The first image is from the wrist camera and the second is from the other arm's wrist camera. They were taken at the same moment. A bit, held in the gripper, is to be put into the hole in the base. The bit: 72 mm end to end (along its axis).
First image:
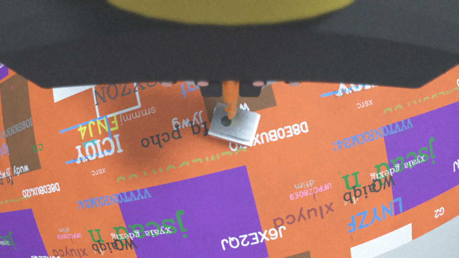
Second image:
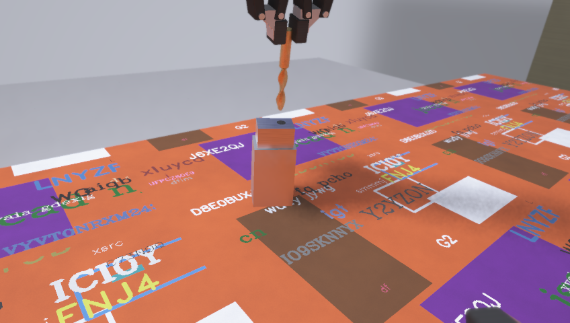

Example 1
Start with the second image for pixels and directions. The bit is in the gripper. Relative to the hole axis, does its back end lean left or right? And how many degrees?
right, 1°

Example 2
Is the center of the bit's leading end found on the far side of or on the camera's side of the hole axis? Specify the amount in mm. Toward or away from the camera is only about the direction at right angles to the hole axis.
camera's side, 4.5 mm

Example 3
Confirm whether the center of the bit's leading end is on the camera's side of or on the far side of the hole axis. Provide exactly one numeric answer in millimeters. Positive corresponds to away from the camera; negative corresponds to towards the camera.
-4.5

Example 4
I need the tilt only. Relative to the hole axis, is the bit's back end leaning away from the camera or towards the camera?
towards
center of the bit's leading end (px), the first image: (230, 114)
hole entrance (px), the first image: (226, 121)
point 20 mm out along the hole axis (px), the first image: (224, 117)
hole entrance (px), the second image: (281, 122)
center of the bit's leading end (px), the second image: (279, 108)
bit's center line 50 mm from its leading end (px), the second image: (285, 55)
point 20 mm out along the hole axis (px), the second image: (282, 102)
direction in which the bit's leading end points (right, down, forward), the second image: [-0.11, 0.78, 0.62]
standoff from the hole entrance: 16.2 mm
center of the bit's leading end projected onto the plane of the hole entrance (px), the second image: (278, 124)
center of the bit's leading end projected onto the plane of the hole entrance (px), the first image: (231, 117)

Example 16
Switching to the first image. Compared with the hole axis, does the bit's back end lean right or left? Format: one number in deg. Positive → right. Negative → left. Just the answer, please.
2
